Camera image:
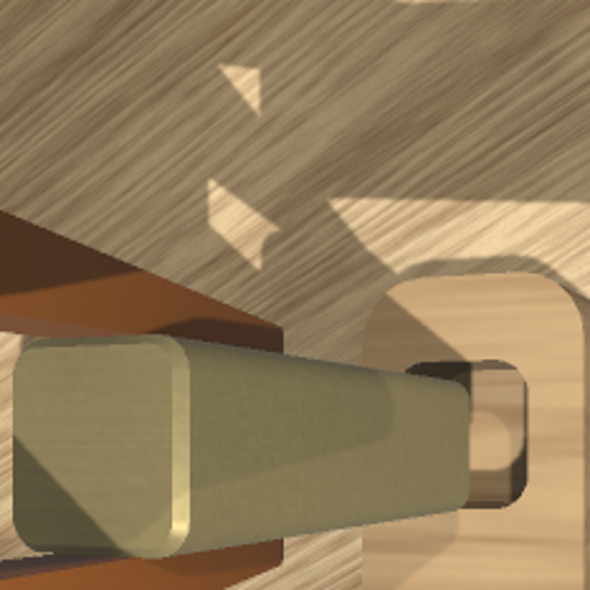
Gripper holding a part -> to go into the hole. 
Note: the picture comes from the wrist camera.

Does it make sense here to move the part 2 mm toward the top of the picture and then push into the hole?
Yes. It's already straight, so go ahead.
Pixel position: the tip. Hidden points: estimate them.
(413, 446)
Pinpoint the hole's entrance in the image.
(459, 434)
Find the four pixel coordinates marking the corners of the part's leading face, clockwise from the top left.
(361, 388), (467, 386), (467, 505), (361, 503)
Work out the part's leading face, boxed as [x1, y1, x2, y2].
[361, 386, 467, 505]
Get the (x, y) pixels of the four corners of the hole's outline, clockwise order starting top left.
(393, 362), (528, 358), (528, 509), (393, 506)
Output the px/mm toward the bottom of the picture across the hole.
6.6
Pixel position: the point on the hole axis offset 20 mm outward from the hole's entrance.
(389, 432)
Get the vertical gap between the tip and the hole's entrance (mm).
14 mm
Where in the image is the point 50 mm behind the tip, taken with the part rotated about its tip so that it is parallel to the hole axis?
(102, 445)
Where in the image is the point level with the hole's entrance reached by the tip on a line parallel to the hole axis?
(460, 446)
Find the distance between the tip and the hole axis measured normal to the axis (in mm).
2 mm
